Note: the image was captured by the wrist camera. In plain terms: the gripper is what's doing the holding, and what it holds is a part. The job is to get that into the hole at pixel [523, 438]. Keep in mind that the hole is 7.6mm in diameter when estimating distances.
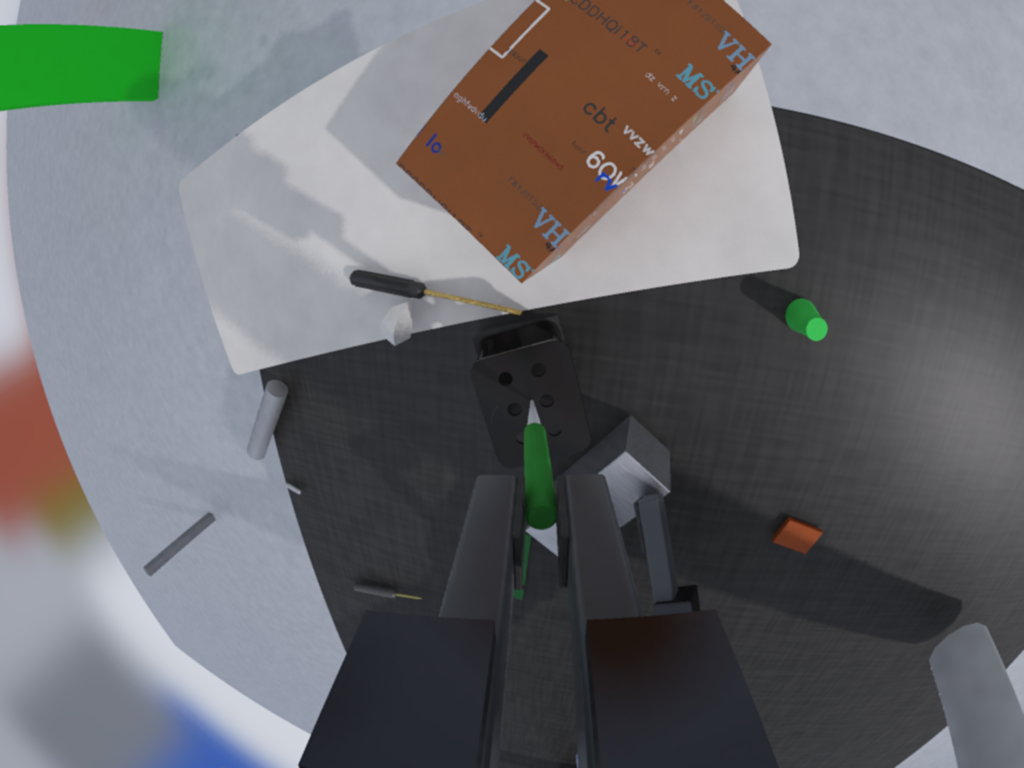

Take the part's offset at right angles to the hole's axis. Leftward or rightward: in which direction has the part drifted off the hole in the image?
Rightward
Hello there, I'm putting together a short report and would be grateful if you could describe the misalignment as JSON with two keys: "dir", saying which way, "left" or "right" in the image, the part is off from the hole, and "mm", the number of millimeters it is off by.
{"dir": "right", "mm": 6.4}
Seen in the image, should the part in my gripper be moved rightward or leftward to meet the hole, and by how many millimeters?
Leftward, 6.4 mm
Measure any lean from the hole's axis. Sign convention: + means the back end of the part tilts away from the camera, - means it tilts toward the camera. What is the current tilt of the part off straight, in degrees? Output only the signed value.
-6.1
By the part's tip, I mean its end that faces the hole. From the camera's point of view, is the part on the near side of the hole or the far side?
The near side.
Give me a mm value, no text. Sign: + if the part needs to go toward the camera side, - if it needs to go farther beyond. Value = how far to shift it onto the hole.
-21.3
